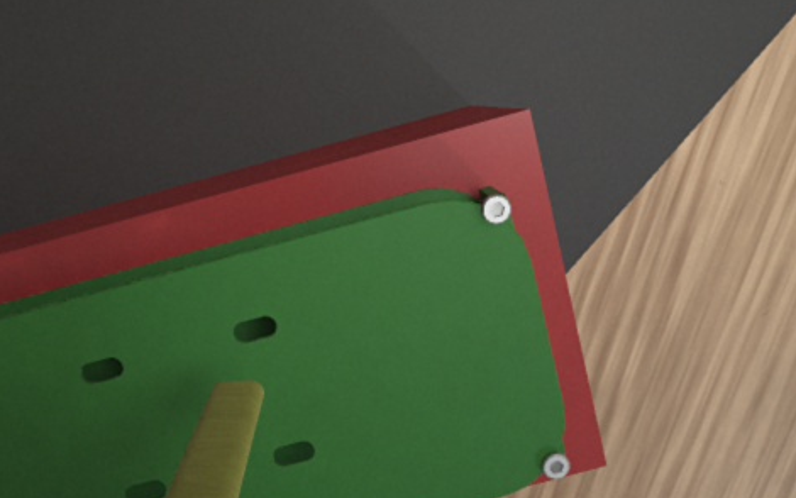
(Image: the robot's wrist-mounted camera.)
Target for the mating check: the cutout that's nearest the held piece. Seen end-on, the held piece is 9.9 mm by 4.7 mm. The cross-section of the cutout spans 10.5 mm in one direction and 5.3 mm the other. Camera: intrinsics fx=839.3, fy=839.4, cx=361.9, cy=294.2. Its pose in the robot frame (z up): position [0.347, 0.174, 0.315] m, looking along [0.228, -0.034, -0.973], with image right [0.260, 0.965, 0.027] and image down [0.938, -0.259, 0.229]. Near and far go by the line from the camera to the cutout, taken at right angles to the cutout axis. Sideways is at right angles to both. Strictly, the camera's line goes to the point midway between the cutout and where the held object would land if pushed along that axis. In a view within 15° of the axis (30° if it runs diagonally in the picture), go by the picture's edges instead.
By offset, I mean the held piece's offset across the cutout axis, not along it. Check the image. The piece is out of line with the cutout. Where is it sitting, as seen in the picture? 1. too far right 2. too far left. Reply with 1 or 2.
1
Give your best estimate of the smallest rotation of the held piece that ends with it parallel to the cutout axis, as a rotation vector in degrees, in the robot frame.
[0, 0, 0]
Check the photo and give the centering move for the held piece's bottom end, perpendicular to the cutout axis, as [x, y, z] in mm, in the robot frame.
[-1.6, -0.1, 0.0]
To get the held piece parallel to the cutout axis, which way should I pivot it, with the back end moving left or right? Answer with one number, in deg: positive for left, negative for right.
0
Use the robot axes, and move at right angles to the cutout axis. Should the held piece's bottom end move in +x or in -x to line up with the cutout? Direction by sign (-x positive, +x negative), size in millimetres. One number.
2
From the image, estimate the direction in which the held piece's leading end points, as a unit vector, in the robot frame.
[0.00, 0.00, -1.00]
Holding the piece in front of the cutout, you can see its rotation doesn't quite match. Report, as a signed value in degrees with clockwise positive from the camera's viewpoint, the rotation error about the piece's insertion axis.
+15 degrees
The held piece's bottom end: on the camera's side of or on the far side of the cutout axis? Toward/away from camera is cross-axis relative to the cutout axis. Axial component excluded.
Far side
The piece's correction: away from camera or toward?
Toward the camera.
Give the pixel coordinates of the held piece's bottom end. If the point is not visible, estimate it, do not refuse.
(238, 391)
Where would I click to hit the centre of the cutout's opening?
(255, 329)
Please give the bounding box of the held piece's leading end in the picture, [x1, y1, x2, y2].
[214, 382, 261, 401]
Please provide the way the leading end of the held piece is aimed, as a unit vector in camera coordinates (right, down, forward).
[-0.03, -0.23, 0.97]
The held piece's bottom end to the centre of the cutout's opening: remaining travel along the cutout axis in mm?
39 mm
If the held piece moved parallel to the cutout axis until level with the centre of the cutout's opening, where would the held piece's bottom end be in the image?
(257, 335)
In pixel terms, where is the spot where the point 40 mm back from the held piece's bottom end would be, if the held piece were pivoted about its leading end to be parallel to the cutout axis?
(206, 485)
